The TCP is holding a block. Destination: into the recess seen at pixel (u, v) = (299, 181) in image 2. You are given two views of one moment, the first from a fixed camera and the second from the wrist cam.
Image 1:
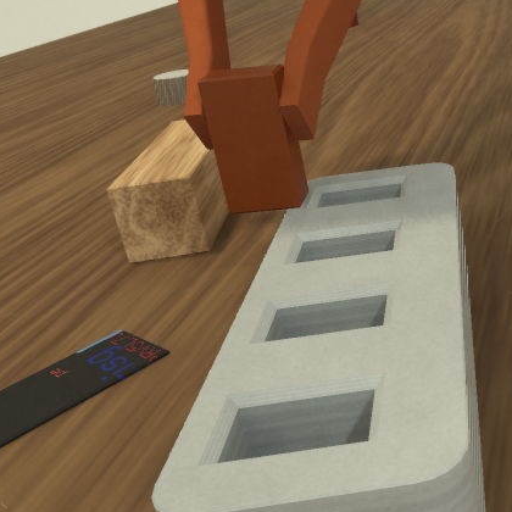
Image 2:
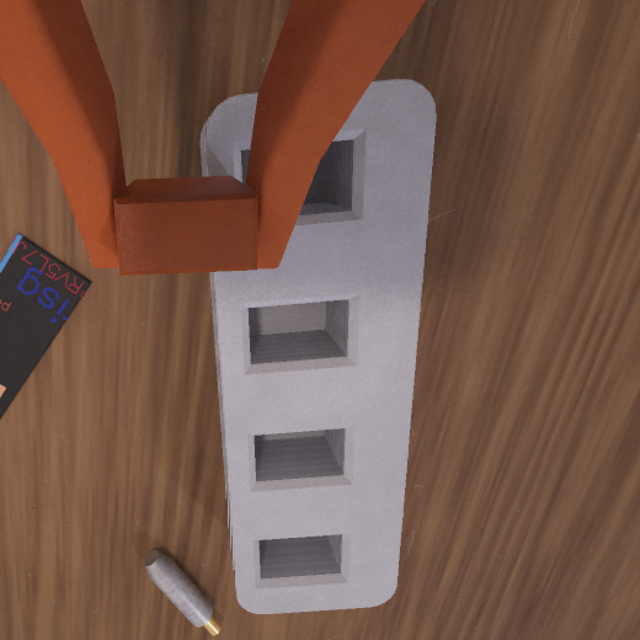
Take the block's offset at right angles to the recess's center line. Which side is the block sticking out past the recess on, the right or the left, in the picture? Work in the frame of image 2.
left
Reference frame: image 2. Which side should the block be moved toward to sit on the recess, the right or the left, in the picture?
right
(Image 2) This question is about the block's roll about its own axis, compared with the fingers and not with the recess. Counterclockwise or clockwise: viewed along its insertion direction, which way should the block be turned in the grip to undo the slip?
It should be turned clockwise in the grip.
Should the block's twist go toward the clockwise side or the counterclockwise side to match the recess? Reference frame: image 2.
counterclockwise
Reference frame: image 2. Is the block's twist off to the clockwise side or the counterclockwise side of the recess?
clockwise
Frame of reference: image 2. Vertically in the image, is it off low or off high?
Low
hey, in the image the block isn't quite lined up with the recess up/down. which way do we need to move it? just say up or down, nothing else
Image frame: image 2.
up
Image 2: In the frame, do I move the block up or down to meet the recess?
up
